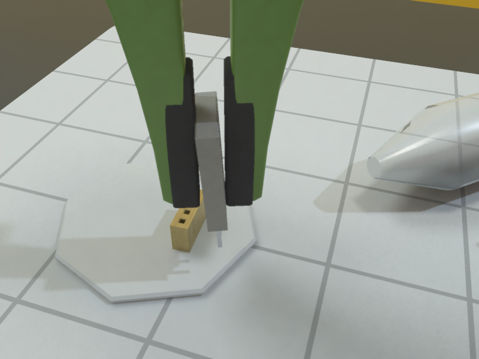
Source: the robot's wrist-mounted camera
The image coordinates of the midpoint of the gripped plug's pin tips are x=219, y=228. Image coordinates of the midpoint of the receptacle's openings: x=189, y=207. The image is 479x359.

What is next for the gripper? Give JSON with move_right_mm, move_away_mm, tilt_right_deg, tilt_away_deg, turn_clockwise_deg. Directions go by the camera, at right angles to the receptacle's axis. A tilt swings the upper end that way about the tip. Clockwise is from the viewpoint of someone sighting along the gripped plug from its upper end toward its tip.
{"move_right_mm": -7.5, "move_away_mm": 10.1, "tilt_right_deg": 4, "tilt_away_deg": 4, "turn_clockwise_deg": 19}
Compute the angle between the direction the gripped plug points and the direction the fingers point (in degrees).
5
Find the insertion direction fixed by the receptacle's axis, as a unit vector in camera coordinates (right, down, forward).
[-0.01, 0.76, 0.64]
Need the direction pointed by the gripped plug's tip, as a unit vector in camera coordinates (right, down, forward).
[0.04, 0.71, 0.70]
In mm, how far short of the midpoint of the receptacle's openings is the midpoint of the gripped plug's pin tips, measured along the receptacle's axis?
1.6 mm
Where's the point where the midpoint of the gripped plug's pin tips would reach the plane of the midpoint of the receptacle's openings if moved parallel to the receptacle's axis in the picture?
x=219, y=233
